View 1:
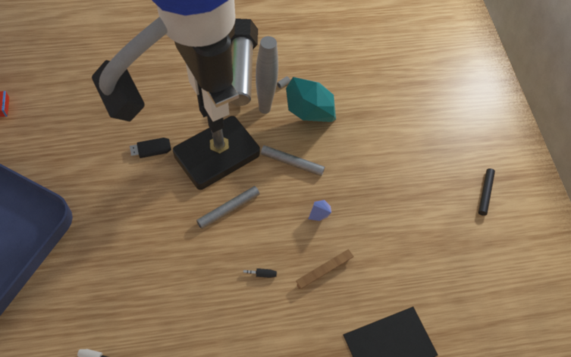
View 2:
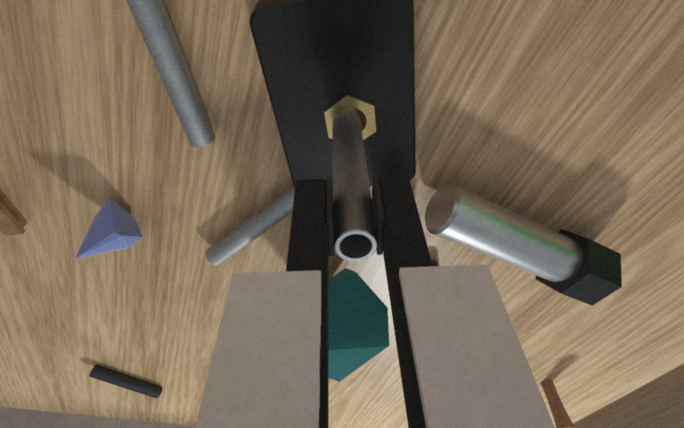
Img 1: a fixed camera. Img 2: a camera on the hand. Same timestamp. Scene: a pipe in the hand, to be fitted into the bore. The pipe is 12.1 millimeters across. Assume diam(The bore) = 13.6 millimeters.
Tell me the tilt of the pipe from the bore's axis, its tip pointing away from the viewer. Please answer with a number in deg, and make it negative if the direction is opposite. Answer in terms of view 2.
4.0
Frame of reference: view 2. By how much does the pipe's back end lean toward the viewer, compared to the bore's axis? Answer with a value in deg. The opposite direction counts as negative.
4.0
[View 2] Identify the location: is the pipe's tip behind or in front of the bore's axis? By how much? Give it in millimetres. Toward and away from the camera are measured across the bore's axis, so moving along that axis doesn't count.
in front, 0.9 mm
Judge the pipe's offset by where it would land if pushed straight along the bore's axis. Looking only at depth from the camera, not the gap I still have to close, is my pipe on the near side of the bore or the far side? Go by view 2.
It's on the near side.
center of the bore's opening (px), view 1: (219, 144)
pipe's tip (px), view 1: (219, 144)
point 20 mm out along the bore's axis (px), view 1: (218, 134)
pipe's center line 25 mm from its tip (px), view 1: (217, 133)
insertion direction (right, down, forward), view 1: [-0.06, 0.49, 0.87]
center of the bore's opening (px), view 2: (350, 122)
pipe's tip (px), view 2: (346, 123)
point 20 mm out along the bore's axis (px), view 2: (352, 147)
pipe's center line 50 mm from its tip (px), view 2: (351, 190)
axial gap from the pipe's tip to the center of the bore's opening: 2.1 mm
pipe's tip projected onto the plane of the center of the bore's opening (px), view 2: (346, 120)
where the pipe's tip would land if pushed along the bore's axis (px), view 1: (219, 145)
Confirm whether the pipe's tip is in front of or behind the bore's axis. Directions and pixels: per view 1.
in front
